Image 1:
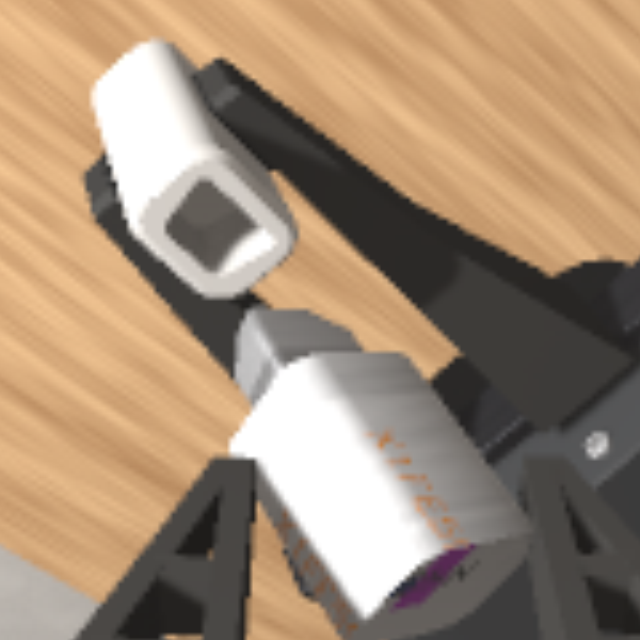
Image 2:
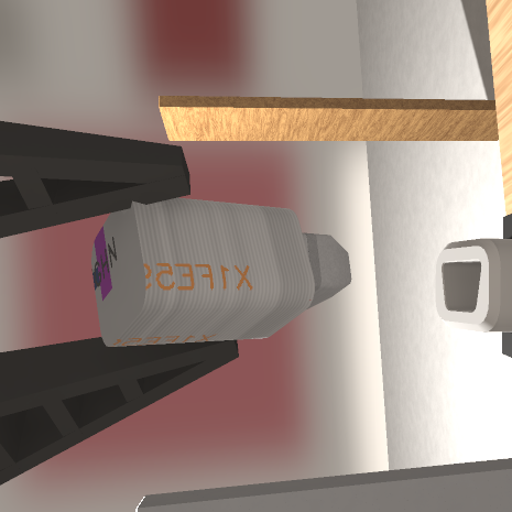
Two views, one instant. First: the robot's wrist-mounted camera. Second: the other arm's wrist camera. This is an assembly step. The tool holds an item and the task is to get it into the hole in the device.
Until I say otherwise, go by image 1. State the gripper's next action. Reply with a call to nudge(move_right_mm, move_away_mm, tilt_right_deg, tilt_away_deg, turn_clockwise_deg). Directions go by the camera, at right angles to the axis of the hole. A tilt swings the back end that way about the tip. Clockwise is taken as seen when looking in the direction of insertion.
nudge(-1.5, 0.9, -7, -19, 25)
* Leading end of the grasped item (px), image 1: (269, 325)
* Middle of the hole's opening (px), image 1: (215, 231)
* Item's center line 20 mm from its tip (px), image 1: (347, 446)
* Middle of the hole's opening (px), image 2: (460, 285)
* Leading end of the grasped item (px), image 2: (336, 276)
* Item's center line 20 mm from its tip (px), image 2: (244, 274)
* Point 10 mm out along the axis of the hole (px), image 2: (415, 285)
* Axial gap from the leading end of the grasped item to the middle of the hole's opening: 26 mm
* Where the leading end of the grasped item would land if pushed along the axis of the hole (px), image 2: (459, 277)
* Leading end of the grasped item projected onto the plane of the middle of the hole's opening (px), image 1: (223, 222)
